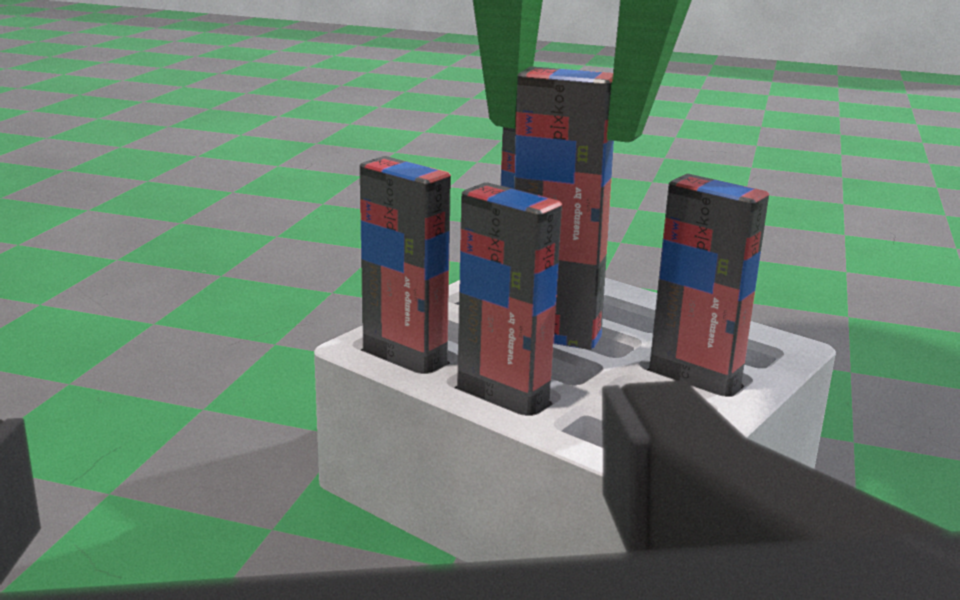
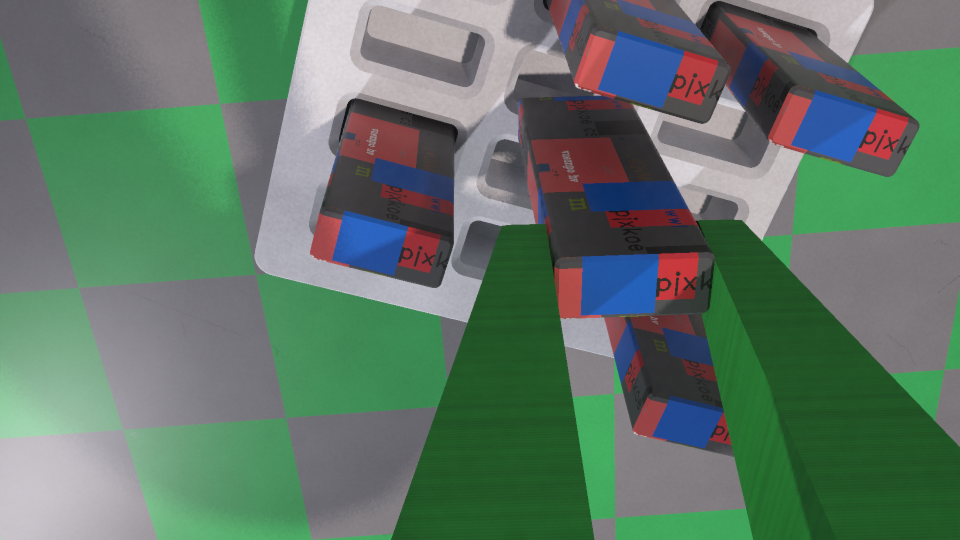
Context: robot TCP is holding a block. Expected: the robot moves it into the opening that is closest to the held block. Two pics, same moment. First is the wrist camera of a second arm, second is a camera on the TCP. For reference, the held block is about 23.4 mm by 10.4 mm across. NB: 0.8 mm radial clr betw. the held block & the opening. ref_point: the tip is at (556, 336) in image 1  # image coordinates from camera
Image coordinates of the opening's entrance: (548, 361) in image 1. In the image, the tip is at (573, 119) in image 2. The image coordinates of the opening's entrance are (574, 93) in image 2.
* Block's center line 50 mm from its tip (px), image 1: (564, 158)
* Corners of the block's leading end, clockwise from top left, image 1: (522, 324), (599, 336), (591, 350), (512, 337)
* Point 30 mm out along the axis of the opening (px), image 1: (554, 258)
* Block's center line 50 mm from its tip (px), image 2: (610, 223)
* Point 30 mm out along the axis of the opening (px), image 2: (591, 144)
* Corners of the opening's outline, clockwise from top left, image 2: (527, 50), (638, 83), (619, 133), (510, 103)
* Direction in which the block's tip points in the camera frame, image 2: [-0.05, -0.48, 0.88]
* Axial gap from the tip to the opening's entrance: 5.8 mm
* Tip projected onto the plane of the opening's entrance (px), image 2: (570, 110)
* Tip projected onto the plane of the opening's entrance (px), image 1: (554, 355)

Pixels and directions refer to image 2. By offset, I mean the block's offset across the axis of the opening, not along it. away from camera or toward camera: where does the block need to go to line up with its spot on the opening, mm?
toward camera, 3.3 mm

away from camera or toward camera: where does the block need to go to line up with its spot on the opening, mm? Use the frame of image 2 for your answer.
toward camera, 3.3 mm

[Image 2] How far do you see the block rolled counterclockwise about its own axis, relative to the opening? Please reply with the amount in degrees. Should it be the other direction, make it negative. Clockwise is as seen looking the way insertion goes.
18

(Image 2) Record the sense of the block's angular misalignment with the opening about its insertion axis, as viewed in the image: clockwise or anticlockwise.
anticlockwise

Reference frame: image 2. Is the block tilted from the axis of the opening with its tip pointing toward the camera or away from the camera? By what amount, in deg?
0 degrees

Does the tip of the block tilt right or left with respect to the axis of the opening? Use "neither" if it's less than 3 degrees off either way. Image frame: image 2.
neither
